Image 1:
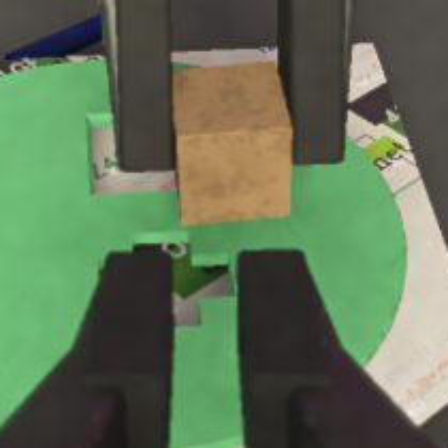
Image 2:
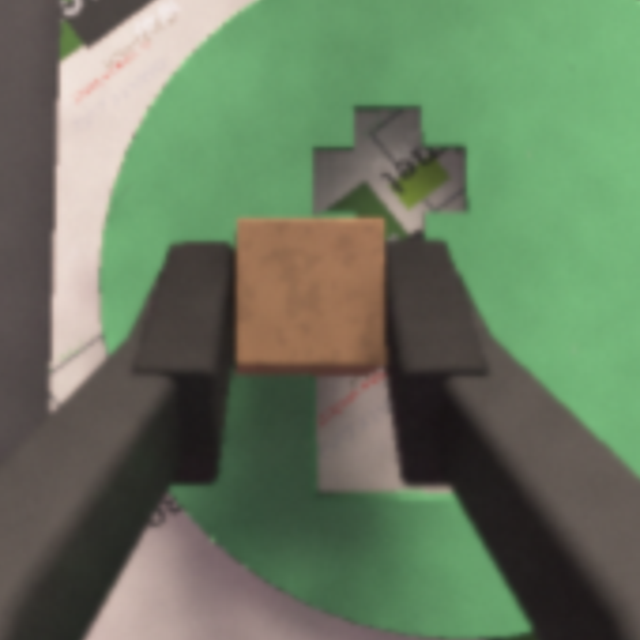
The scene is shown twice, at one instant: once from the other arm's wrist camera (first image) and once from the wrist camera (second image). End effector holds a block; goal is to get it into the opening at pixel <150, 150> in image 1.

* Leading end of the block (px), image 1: [229, 185]
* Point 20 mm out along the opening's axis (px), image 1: [151, 68]
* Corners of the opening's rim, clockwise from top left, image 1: [90, 117], [202, 112], [214, 185], [95, 190]
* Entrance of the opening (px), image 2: [394, 413]
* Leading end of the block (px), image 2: [301, 309]
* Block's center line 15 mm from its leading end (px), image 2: [307, 296]
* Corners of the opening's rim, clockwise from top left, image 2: [315, 335], [470, 335], [476, 493], [317, 491]
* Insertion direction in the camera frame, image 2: [0.10, 0.19, 0.98]
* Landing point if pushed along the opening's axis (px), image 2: [301, 311]
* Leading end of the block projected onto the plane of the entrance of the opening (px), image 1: [228, 197]
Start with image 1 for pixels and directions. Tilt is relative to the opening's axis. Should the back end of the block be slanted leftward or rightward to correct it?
It should be slanted rightward.
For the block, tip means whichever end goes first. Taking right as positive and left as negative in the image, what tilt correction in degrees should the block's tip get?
-4°
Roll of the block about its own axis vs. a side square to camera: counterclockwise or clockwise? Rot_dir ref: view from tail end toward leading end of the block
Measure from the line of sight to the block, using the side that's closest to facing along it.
Counterclockwise
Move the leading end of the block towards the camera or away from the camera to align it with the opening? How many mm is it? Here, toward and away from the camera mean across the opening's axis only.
14 mm away
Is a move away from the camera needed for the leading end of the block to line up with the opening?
Yes
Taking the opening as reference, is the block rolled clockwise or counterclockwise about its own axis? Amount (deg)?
0°
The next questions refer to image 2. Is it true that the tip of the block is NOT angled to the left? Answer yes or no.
no
